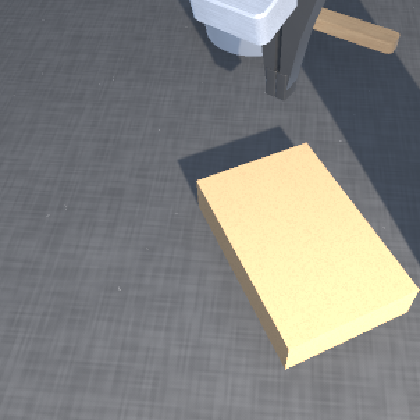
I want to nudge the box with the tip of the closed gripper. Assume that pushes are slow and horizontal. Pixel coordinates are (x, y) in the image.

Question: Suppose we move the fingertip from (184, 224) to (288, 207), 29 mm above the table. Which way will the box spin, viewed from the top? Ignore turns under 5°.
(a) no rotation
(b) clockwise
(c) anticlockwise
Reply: b
